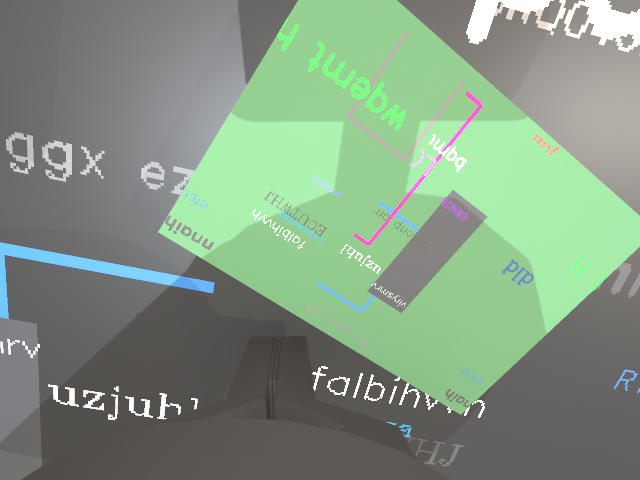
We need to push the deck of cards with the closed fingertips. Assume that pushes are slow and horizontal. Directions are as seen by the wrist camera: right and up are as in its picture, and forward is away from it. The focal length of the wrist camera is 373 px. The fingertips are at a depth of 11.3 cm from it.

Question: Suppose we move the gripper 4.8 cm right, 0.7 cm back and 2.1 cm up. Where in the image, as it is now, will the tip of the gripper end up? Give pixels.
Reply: (445, 300)

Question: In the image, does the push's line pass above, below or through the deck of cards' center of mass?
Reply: Below it

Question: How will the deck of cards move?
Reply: It slides, and turns counterclockwise by about 35° (seen from above).
